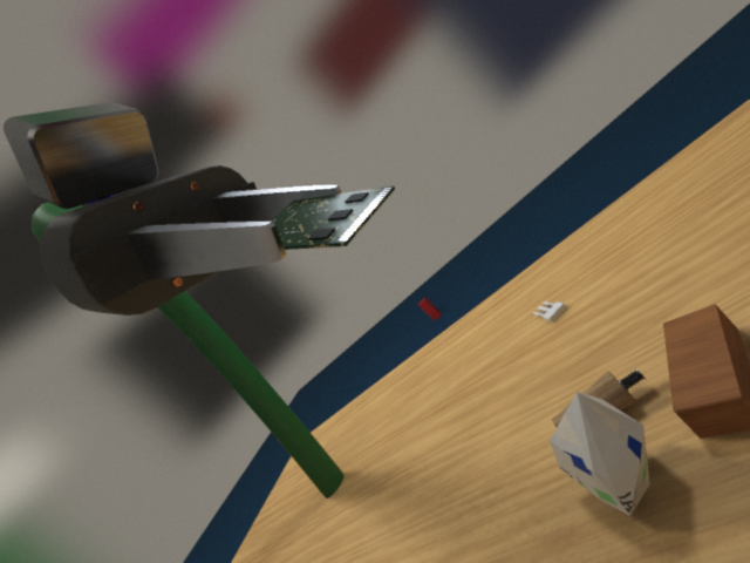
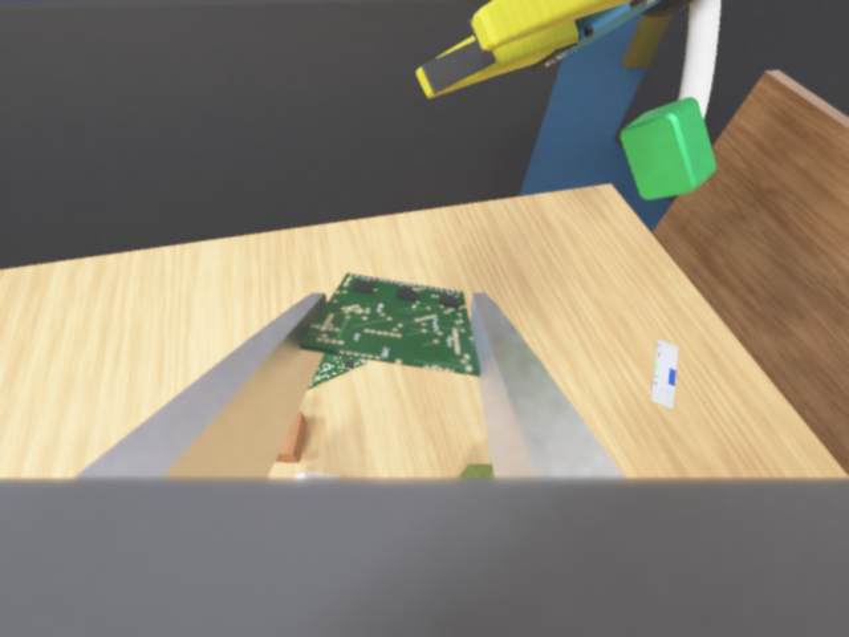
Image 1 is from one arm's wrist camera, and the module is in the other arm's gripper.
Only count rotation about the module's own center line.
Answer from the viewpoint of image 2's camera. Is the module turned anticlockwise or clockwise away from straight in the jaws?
clockwise
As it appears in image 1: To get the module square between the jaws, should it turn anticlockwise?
no
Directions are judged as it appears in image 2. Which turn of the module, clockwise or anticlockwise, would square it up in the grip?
anticlockwise
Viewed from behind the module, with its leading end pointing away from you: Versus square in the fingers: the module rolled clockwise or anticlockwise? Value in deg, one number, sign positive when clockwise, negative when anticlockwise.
+10
